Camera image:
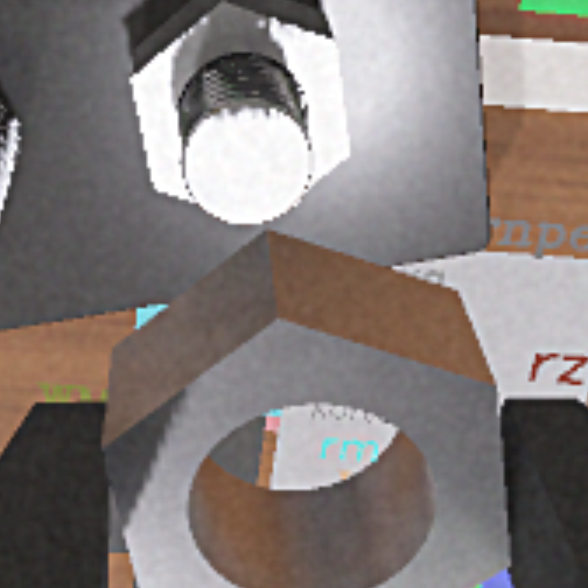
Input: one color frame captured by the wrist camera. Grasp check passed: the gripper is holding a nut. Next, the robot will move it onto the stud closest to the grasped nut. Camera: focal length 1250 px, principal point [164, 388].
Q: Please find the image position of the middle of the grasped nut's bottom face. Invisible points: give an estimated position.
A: [296, 402]

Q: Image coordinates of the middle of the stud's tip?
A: [247, 165]

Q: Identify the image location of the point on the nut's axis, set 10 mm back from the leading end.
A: [304, 461]

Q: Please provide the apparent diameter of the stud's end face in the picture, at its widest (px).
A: 126

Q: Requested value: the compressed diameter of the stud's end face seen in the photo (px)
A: 117

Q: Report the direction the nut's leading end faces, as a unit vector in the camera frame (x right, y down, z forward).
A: [0.02, -0.52, 0.85]

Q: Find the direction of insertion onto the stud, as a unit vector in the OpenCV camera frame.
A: [0.02, -0.52, 0.85]

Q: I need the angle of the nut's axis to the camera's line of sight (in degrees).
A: 32

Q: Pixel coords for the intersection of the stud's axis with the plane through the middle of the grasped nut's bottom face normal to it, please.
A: [276, 430]

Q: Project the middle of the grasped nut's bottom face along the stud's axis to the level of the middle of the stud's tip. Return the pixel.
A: [260, 143]

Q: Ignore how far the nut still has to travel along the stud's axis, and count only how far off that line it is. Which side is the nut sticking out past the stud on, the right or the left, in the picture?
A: right

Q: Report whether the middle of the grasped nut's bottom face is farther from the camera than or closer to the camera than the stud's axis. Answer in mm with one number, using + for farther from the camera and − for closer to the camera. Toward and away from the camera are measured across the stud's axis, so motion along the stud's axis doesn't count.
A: -3.0

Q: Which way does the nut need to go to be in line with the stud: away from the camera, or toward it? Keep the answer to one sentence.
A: It needs to go away from the camera.

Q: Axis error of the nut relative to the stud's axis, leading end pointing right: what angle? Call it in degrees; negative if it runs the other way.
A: 0

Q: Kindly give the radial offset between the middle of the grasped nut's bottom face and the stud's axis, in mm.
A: 3.7
